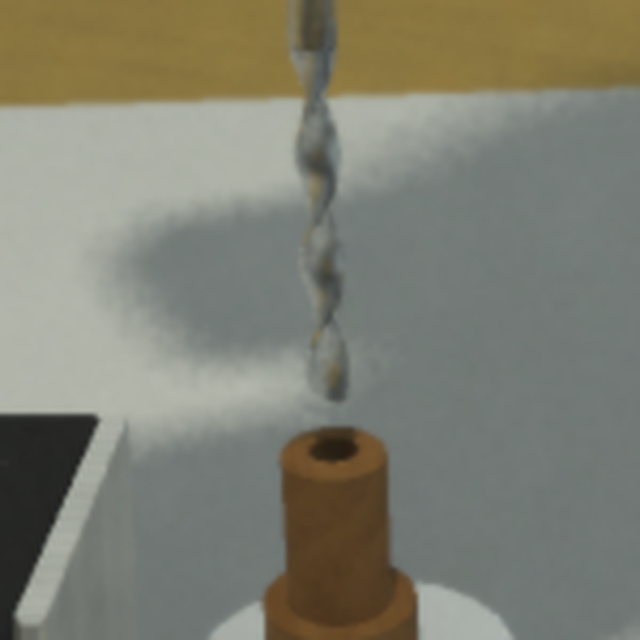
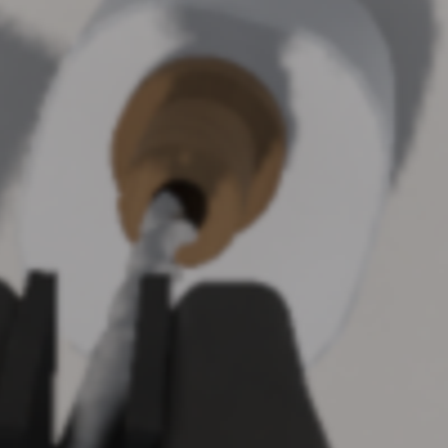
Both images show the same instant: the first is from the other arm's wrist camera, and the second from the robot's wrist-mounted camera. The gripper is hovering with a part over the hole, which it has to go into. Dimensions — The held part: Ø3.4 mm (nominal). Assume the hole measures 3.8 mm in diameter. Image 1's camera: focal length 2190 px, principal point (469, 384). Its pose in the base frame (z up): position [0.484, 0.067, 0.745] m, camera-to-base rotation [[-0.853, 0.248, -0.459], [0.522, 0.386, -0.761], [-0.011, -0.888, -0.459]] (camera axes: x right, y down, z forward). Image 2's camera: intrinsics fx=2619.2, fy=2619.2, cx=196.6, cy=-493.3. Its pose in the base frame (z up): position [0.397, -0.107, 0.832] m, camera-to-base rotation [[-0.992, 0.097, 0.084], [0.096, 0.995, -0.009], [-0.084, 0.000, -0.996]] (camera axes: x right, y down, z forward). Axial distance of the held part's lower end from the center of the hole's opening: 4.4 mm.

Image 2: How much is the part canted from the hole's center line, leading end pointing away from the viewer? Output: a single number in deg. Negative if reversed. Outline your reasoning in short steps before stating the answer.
If it were straight, the part would be seen about 16° from end-on
It's seen about 16° from end-on
Its rear end leans 16 - 16 = 0°
So: 0
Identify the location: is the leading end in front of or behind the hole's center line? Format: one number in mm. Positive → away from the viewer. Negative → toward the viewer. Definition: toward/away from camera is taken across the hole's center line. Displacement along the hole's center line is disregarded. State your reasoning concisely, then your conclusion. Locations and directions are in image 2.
Image 2: leading end at (173, 218), hole at (179, 208)
Image 1: leading end at (328, 394), hole at (333, 449)
Let g be the gap along the axis, d the offset away from image 2's camera, and s the offset to the right in image 2
s ≈ -0.2 mm
In image 2 it looks 0.7 mm out along the axis: 0.27 g + 0.96 d = 0.7
In image 1 it looks 4.1 mm out along the axis: 0.88 g - 0.48 d + 0.02 s = 4.1
Solving: g = 4.4 mm, d = -0.5 mm
So: -0.5
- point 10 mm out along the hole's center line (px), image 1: (328, 331)
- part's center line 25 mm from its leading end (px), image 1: (313, 79)
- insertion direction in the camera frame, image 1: [0.01, 0.89, 0.46]
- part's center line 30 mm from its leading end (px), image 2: (118, 376)
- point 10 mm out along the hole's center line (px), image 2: (164, 251)
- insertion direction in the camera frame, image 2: [0.08, 0.00, 1.00]
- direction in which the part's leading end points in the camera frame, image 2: [0.08, 0.00, 1.00]
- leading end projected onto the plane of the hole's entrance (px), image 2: (179, 199)
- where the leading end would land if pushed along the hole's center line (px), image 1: (330, 446)
